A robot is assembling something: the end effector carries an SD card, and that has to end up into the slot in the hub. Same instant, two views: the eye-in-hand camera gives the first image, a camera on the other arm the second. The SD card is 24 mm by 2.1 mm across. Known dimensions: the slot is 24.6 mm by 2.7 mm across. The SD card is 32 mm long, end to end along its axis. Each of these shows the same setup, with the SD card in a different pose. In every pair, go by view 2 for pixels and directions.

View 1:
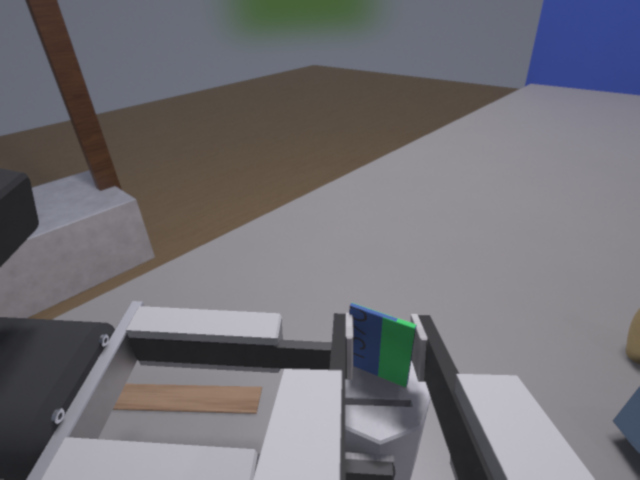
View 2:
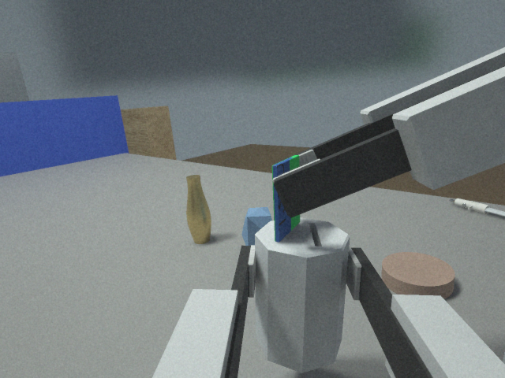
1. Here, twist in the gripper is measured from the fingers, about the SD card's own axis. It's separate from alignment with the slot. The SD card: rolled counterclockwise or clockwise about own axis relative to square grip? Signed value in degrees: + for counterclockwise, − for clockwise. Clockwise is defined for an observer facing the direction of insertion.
-25
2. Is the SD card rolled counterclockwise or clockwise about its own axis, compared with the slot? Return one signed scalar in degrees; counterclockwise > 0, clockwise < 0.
-25
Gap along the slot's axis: 1 mm

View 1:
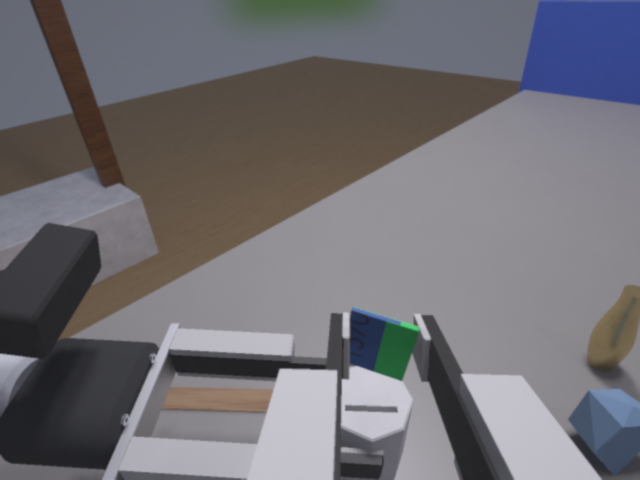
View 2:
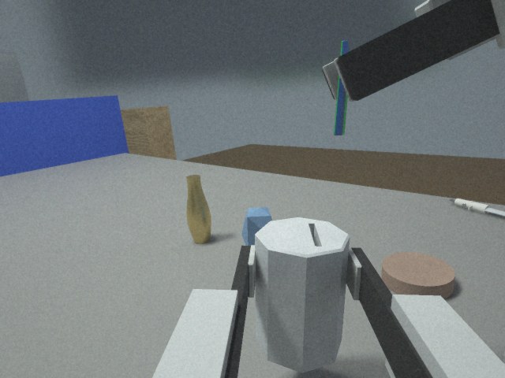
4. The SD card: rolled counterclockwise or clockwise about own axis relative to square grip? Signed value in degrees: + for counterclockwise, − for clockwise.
-17
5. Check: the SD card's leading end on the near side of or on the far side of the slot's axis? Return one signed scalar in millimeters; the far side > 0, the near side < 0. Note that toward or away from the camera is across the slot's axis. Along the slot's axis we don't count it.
0
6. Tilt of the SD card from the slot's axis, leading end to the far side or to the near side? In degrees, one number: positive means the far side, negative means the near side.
-5
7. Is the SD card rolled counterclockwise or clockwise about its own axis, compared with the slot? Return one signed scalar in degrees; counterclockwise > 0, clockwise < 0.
-16
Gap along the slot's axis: 43 mm

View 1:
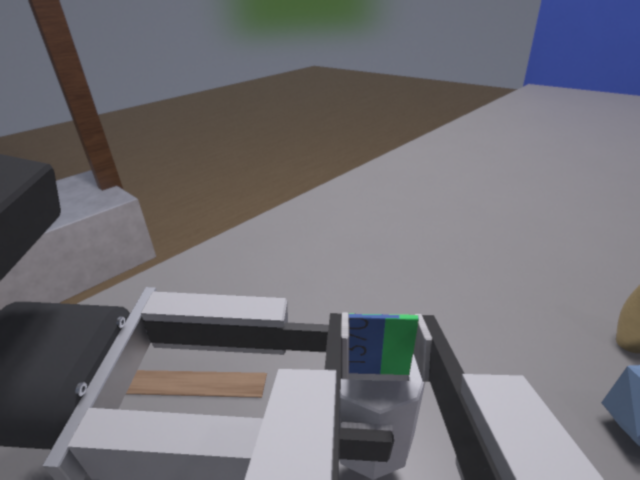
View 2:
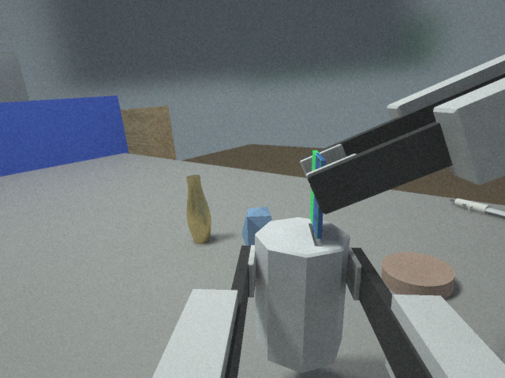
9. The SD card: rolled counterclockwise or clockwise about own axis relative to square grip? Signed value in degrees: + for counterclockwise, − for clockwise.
0
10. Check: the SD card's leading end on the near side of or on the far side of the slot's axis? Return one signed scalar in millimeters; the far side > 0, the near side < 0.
0
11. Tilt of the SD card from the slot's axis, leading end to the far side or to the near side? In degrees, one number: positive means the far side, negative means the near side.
0
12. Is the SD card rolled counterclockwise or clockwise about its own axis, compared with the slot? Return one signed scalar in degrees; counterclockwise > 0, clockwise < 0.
0
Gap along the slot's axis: 3 mm

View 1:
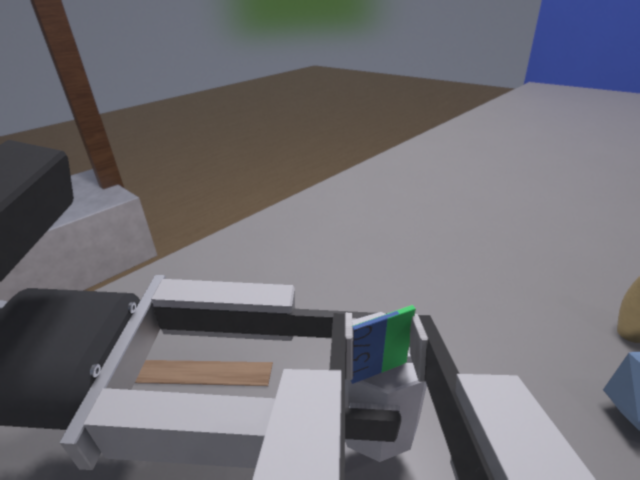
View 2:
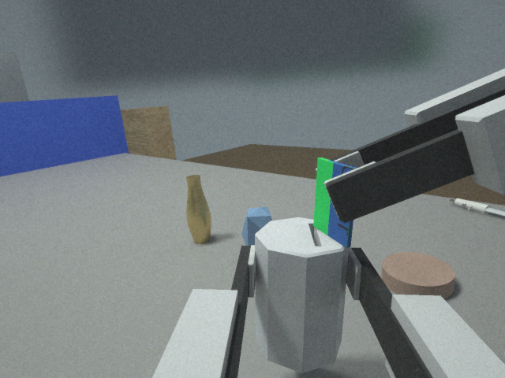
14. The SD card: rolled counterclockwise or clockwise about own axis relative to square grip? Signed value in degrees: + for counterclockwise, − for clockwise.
+25
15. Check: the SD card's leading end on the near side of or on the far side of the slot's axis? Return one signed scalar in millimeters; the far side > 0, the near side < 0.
-2
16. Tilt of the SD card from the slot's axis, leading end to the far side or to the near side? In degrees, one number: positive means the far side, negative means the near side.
-1
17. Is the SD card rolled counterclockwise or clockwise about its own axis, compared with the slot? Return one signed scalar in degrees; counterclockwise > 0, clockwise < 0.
+25
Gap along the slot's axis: 0 mm
